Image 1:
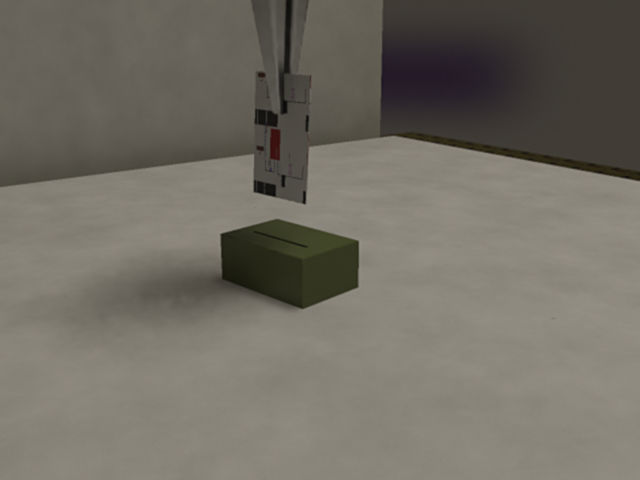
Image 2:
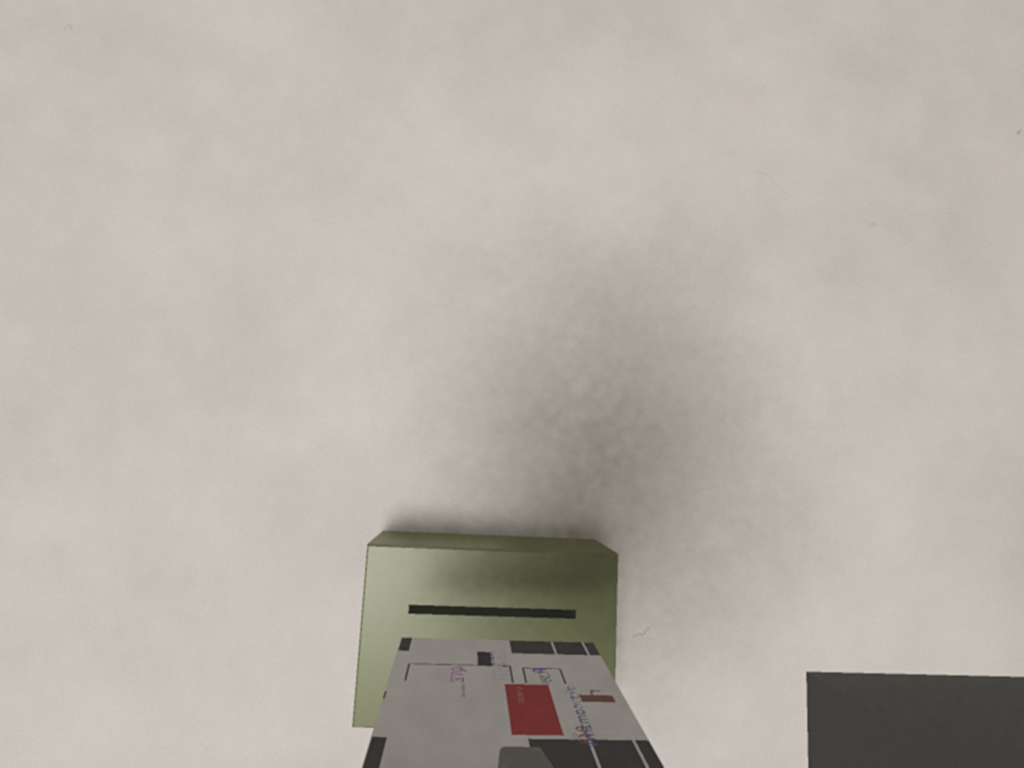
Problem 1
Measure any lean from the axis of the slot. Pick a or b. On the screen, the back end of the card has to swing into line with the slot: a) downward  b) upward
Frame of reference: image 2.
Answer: b

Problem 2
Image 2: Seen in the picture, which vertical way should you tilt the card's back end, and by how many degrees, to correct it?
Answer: Up, 4°
